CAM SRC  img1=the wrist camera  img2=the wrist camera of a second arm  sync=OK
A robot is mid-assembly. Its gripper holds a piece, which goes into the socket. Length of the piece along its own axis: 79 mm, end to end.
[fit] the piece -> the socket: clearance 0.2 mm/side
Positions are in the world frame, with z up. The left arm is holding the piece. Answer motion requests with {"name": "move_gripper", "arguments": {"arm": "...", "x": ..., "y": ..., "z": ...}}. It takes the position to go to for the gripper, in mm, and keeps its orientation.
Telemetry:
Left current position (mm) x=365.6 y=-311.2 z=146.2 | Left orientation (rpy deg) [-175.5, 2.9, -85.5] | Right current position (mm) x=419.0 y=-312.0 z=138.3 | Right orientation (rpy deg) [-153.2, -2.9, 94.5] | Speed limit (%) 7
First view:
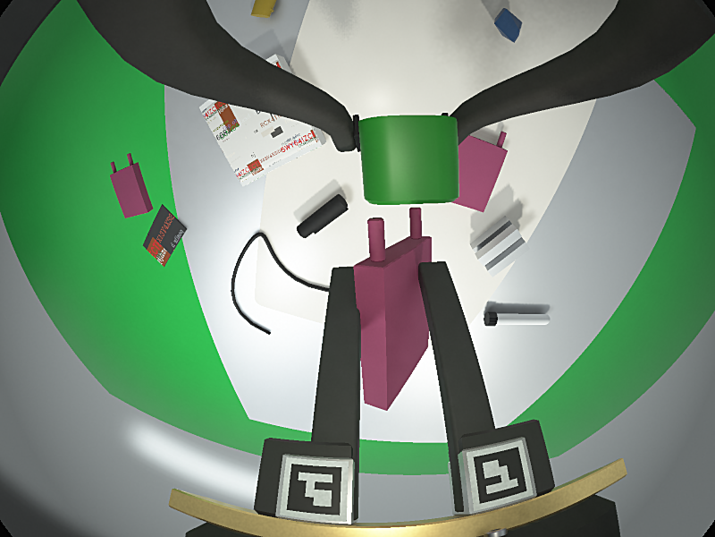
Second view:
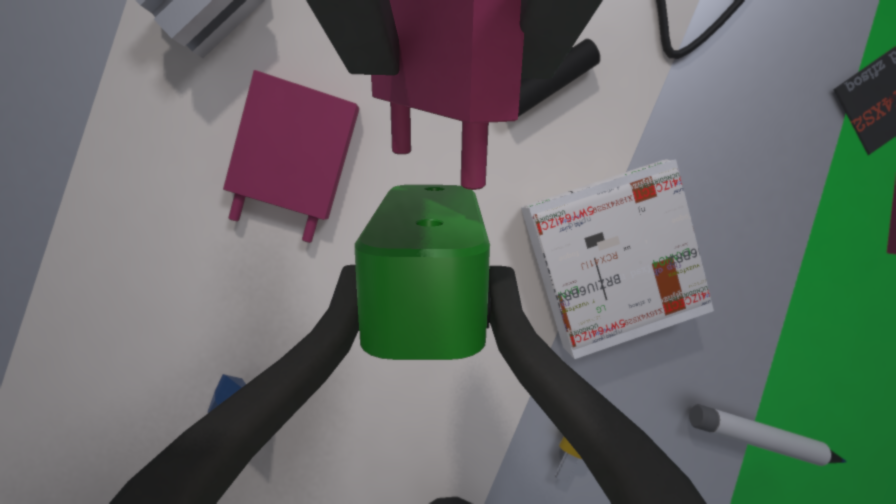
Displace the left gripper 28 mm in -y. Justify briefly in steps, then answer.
Now at x=365.6 y=-311.2 z=146.2
Move by x=0.0 y=-28.0 z=0.0
x: 365.6 + 0.0 = 365.6
y: -311.2 - 28.0 = -339.2
z: 146.2 + 0.0 = 146.2
=> {"name": "move_gripper", "arguments": {"arm": "left", "x": 365.6, "y": -339.2, "z": 146.2}}
